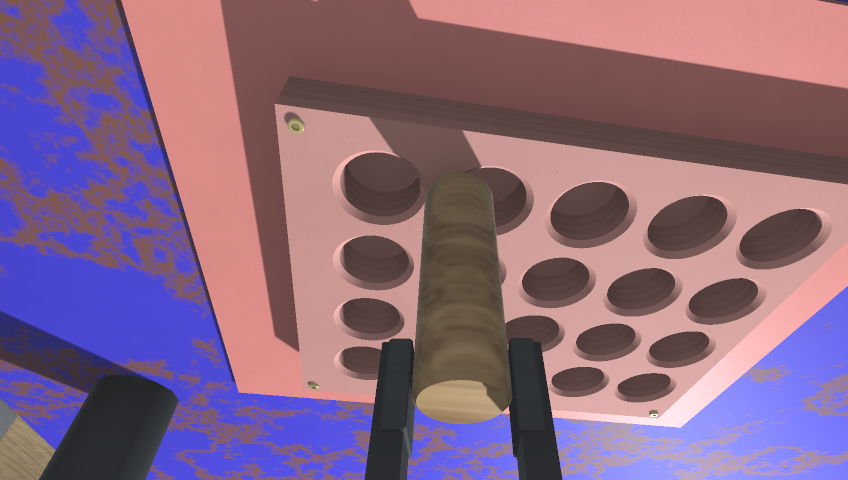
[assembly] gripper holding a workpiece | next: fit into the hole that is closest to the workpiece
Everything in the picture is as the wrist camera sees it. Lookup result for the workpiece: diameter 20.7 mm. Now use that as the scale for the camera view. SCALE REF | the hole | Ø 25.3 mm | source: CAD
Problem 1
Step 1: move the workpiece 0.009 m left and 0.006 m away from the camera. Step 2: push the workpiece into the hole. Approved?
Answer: No. That move goes the wrong way. Shift the workpiece 0.009 m right and 0.006 m away from the camera. Then guide it straight in.
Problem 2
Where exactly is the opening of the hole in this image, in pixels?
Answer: (487, 203)
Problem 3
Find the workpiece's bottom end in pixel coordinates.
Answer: (458, 198)
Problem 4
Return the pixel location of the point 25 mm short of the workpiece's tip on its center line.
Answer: (459, 256)
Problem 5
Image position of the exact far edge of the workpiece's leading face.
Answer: (460, 220)
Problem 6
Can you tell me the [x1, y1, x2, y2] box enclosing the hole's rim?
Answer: [448, 171, 527, 232]
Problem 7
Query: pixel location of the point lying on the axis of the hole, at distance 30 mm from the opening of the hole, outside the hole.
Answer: (494, 274)
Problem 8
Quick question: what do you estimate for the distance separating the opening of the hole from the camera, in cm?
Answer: 14.9 cm
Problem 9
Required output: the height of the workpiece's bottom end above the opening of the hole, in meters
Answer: 0.003
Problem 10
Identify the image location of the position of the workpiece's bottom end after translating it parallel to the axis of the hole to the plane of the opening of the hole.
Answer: (458, 192)
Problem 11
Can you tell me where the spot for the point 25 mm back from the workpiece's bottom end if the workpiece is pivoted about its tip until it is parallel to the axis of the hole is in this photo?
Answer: (460, 256)
